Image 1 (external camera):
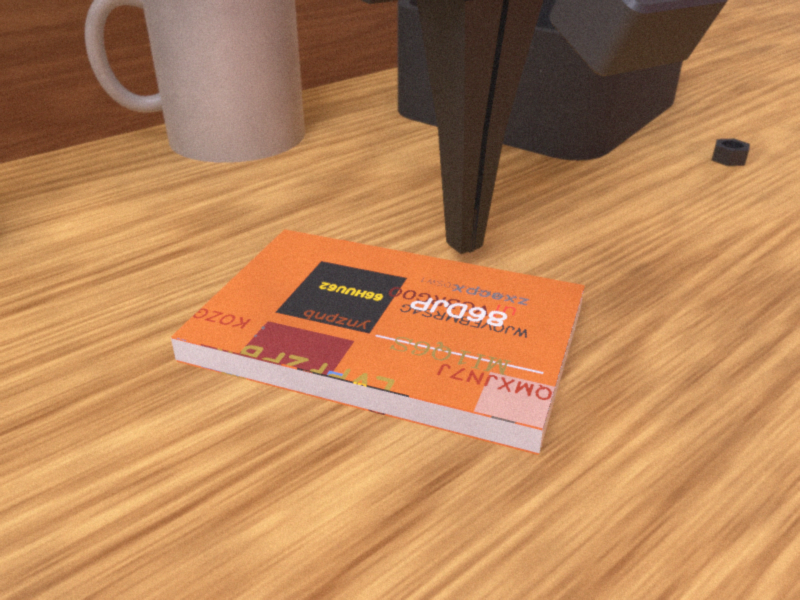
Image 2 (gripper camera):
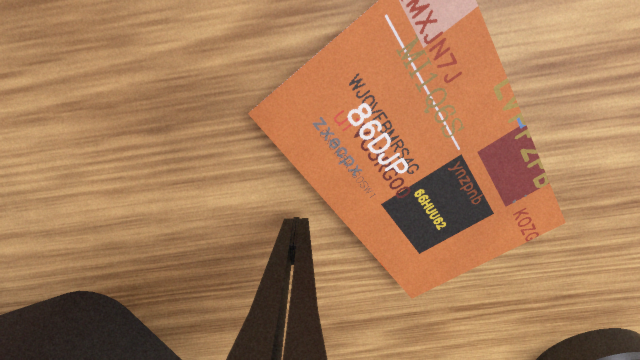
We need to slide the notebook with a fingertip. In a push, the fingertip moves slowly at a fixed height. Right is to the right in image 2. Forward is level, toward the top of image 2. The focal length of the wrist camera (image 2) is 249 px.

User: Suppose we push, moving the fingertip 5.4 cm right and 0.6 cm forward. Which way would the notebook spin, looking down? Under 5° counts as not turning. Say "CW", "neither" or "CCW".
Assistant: CCW
